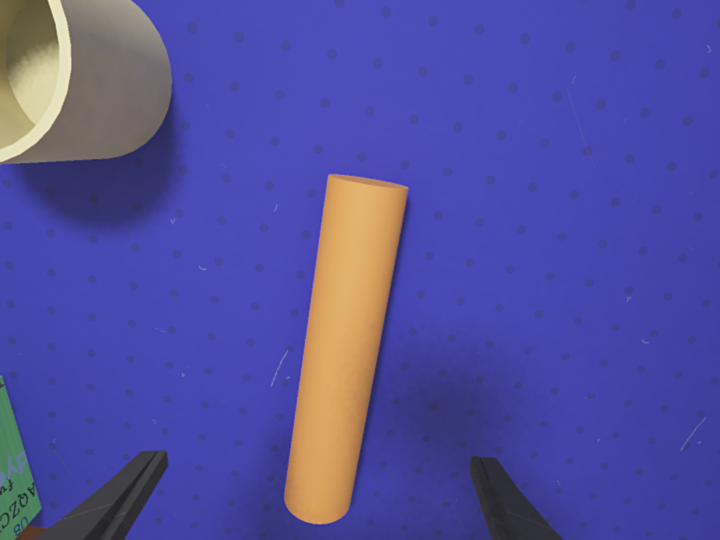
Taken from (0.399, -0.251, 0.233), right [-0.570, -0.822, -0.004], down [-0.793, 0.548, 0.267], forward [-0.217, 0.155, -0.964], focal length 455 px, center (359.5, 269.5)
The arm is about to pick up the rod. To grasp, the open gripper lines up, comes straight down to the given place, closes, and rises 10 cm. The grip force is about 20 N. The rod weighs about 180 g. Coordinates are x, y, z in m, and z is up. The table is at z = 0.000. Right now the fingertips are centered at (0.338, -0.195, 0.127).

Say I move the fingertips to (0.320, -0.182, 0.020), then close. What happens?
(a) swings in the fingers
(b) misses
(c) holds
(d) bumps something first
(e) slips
c

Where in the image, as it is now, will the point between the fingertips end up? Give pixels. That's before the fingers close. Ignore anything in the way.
(339, 355)

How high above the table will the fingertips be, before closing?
0.020 m

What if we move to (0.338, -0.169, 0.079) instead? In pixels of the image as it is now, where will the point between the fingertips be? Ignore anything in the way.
(276, 408)

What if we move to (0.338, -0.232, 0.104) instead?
(423, 351)

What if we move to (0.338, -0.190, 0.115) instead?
(311, 439)
